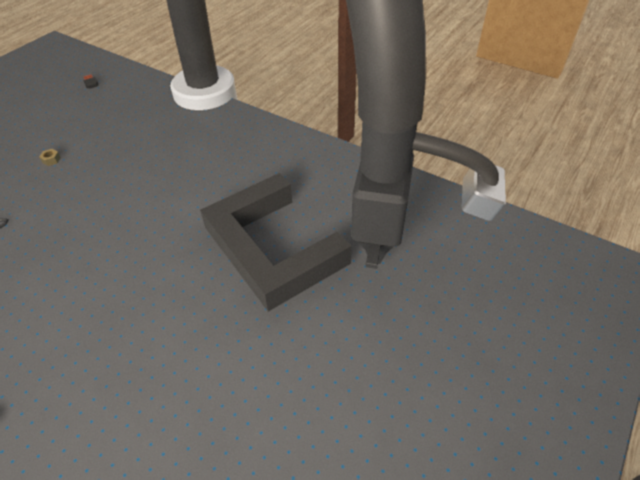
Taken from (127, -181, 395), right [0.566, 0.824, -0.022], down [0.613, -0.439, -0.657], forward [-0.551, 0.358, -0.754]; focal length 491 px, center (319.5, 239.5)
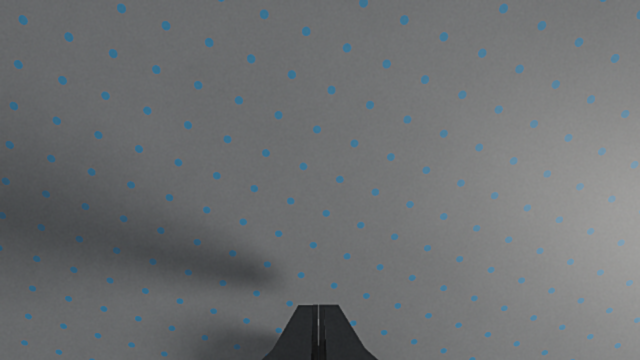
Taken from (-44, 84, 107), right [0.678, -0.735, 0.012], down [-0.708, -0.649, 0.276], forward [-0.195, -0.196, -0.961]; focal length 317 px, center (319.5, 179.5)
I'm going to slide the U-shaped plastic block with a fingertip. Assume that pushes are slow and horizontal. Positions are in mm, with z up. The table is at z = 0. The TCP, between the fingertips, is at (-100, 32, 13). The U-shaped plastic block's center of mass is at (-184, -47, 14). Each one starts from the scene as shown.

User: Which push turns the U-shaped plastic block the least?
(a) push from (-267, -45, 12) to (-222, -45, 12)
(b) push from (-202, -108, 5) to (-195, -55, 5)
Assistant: (a)
